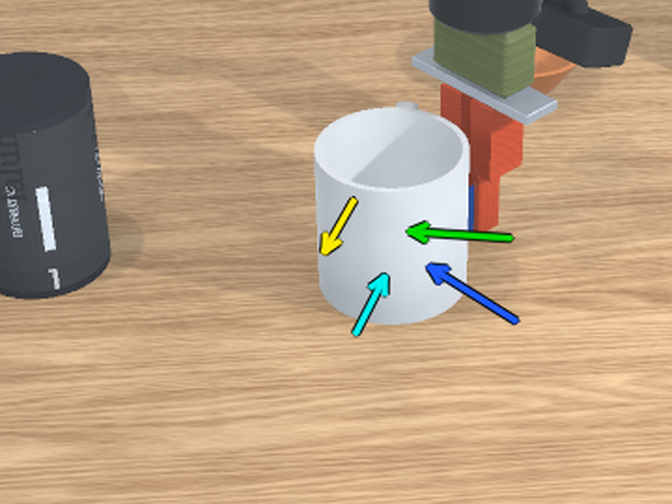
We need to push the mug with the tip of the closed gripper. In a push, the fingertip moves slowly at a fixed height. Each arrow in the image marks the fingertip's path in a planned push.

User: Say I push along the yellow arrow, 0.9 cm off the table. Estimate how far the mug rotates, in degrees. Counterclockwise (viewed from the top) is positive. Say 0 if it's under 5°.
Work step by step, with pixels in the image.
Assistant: The push goes from (353, 200) to (324, 251).
In the image, it goes mostly down.
The center of mass is at (394, 218). Projected to the push's height, it's at (394, 258).
The push's line passes left of the center of mass.
Pushing down, left of the center of mass, turns it counterclockwise.
Answer: 39
